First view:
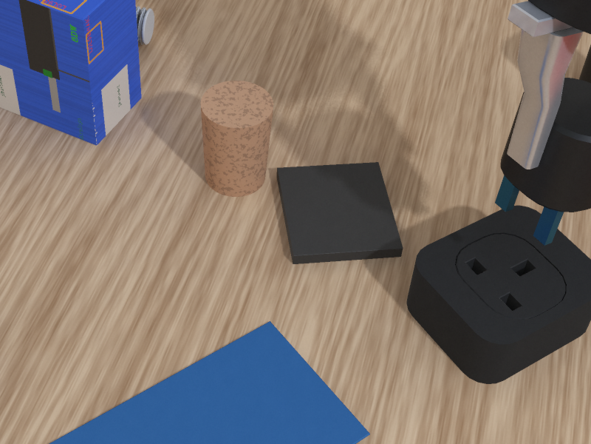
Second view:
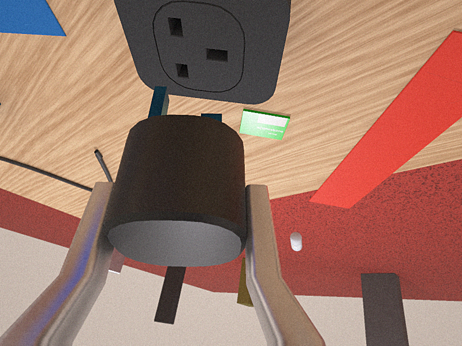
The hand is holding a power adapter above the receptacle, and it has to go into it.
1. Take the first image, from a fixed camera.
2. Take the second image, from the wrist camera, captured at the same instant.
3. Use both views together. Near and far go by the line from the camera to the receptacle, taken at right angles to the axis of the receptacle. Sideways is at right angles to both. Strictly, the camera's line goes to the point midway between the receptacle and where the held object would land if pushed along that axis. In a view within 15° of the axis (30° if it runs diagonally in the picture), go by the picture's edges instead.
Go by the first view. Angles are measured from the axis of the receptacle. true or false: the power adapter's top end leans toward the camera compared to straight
false
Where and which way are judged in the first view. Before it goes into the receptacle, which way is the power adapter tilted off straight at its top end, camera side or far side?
Far side
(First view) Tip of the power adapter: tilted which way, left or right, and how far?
2° to the left
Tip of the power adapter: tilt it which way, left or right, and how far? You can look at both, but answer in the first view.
2° to the right
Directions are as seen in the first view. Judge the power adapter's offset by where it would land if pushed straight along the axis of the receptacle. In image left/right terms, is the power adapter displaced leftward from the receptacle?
No
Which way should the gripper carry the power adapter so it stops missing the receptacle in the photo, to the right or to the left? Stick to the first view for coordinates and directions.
It should carry it to the left.
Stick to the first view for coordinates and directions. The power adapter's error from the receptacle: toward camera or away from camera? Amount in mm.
Away from camera, 2 mm.
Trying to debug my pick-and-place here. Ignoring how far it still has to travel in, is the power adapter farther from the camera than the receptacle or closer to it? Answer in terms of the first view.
Farther
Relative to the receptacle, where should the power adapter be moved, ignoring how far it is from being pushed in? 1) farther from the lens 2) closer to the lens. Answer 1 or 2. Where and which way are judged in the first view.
2
